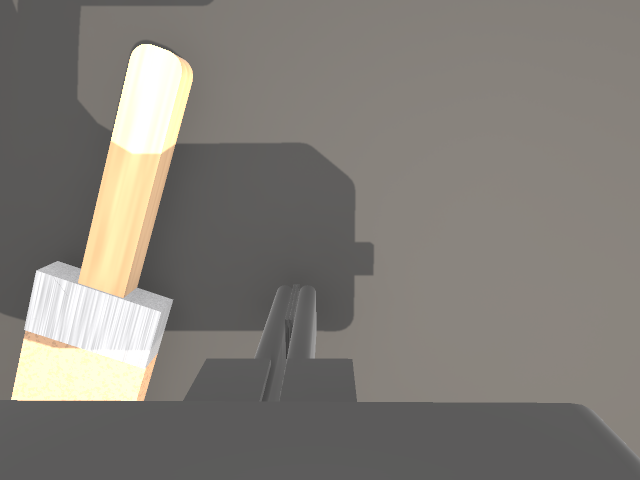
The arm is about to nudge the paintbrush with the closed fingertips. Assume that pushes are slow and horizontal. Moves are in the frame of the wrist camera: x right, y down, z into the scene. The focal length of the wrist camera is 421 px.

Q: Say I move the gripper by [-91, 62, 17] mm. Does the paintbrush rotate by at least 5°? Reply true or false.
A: true

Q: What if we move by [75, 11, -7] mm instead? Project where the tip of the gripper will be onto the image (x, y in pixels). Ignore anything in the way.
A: [489, 341]

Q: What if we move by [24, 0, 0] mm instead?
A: [357, 311]

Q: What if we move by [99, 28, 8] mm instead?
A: [532, 374]
